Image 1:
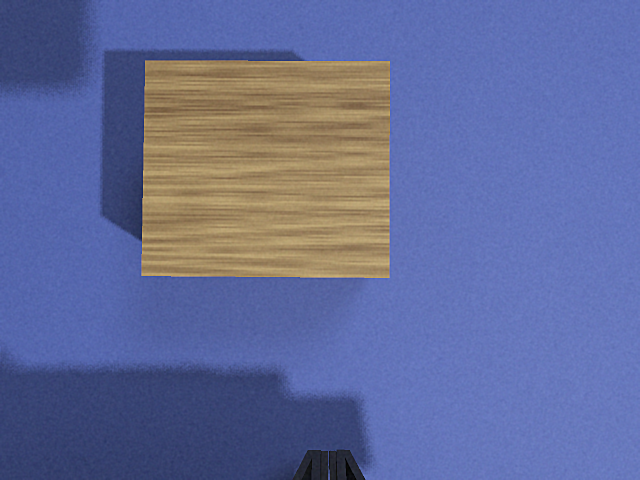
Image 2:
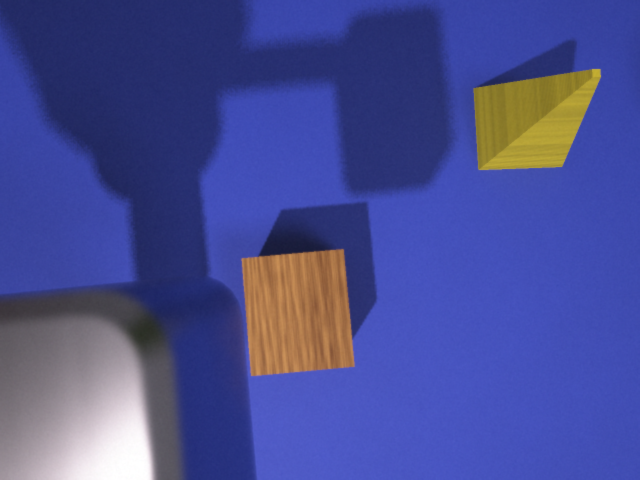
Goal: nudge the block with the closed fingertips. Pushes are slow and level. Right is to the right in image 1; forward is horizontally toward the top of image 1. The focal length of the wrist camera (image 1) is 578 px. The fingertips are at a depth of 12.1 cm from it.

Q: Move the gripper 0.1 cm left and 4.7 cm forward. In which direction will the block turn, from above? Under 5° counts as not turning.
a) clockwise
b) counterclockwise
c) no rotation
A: b

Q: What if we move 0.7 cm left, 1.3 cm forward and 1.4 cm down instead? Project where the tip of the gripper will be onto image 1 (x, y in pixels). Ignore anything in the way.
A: (299, 382)
